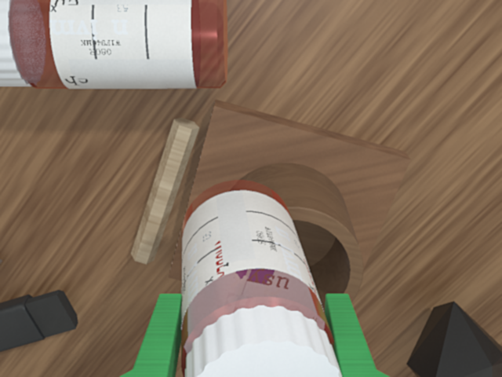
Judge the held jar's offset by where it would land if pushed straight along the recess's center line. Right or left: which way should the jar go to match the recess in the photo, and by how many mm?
Right, 17.7 mm
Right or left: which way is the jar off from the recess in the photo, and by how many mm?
Left, 17.7 mm
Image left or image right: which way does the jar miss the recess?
Image left
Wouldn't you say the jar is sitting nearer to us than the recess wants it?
Yes
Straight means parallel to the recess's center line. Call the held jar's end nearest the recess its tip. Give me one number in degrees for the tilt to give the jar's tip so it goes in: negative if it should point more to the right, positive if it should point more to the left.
-6°
